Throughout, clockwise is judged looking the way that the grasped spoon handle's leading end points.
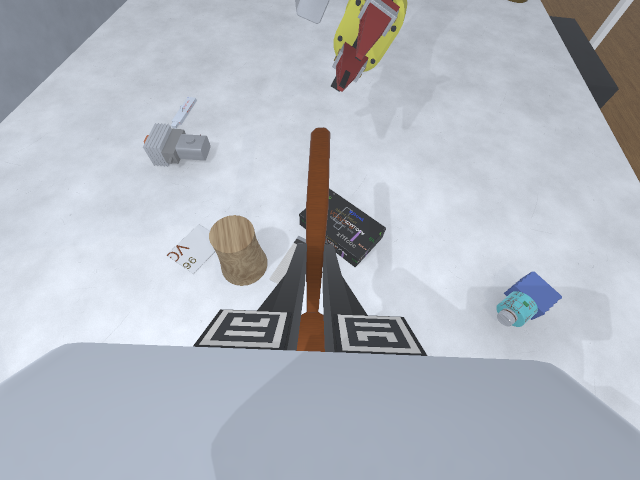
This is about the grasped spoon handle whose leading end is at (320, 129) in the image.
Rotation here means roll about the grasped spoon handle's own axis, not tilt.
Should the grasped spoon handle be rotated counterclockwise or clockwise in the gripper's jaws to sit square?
clockwise

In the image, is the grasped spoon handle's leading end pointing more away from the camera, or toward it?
away
